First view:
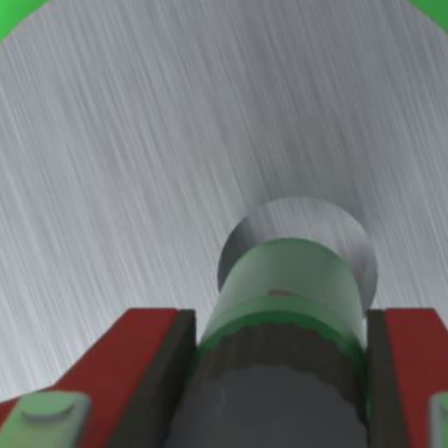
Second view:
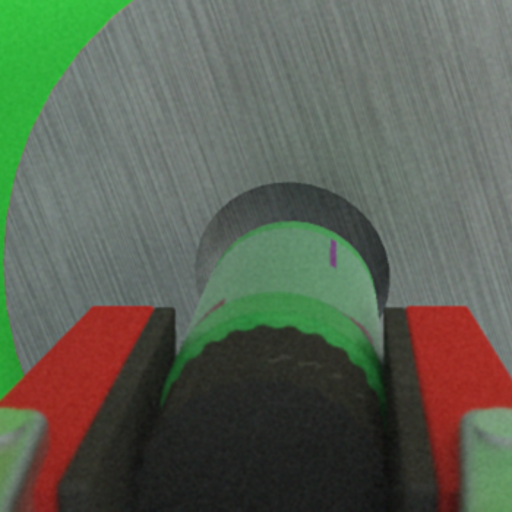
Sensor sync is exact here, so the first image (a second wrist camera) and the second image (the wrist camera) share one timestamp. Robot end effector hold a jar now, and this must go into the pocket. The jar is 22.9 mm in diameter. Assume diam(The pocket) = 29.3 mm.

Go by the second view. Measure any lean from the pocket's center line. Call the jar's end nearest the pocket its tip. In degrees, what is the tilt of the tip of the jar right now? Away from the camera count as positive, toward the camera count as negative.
+5.9°

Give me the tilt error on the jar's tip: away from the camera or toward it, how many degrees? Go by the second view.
Away from the camera, 5.9°

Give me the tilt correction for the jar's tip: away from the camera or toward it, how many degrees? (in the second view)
Toward the camera, 5.9°

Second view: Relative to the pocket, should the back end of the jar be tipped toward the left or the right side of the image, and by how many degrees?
Toward the left side, 3.2 degrees

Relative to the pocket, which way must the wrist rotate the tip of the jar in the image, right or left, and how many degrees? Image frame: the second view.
Right, 3.2 degrees

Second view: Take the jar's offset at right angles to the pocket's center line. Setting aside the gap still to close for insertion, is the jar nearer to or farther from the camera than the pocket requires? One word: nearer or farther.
nearer

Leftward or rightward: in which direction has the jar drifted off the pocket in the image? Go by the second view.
Rightward
